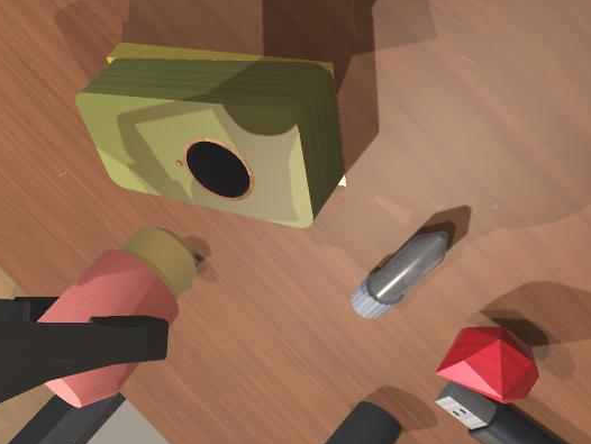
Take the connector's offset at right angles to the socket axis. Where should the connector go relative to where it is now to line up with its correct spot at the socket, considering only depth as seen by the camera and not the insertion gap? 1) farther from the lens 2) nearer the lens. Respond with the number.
2
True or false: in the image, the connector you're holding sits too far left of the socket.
False
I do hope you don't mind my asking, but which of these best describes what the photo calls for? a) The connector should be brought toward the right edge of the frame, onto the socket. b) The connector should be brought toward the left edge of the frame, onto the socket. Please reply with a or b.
b
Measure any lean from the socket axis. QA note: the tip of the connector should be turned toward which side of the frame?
Left
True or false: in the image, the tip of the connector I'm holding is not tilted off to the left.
True
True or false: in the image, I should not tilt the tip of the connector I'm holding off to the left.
False
